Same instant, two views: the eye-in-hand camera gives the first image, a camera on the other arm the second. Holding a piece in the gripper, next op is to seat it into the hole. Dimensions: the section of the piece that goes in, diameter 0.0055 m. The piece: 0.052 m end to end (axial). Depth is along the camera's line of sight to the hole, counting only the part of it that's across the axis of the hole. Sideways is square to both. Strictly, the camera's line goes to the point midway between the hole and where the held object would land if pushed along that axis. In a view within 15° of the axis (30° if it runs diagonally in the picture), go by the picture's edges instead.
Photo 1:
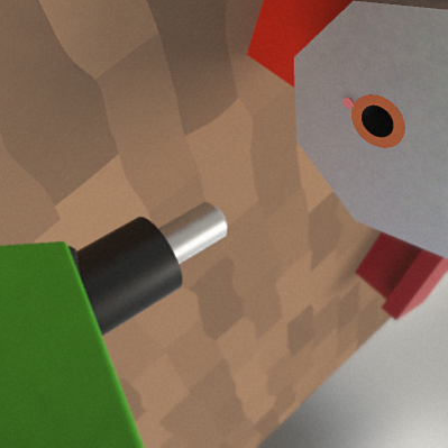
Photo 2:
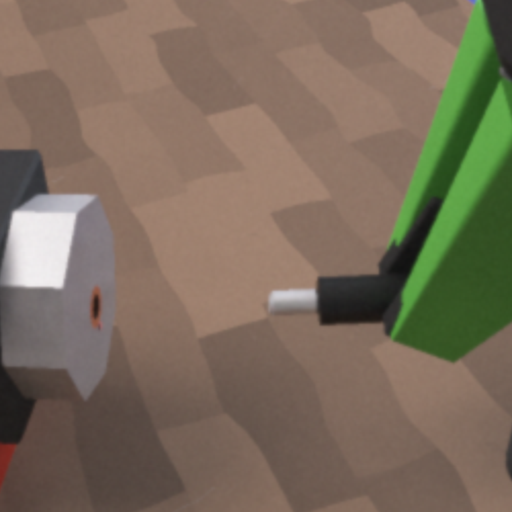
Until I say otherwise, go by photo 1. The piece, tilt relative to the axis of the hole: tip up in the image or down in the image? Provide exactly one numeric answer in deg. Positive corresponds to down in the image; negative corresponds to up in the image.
-3
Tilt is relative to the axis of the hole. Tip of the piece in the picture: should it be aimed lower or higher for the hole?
lower
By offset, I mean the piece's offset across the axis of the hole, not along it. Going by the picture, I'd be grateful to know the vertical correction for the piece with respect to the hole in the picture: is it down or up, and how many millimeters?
Up, 1.9 mm
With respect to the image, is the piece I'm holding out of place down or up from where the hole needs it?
down
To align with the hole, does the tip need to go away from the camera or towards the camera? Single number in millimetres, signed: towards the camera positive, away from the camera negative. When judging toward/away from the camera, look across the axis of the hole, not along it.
1.5
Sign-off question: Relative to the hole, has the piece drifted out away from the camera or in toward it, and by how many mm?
Out away from the camera, 1.5 mm
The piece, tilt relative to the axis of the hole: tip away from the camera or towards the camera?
Towards
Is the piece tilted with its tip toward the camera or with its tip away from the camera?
It's tilted 10° with its tip toward the camera.
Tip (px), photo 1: [218, 216]
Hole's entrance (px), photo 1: [377, 121]
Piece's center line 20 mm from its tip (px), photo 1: [104, 283]
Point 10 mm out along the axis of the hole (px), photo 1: [341, 138]
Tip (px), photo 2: [269, 303]
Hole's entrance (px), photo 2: [95, 306]
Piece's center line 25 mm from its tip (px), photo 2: [382, 298]
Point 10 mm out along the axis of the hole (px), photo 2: [138, 308]
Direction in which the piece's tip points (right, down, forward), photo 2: [-1.00, 0.05, 0.02]
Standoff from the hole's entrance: 39.3 mm
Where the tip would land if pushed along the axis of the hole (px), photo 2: [97, 297]
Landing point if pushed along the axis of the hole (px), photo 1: [377, 134]
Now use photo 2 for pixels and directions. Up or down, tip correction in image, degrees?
Up 5°
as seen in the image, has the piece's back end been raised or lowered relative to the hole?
it's been raised.
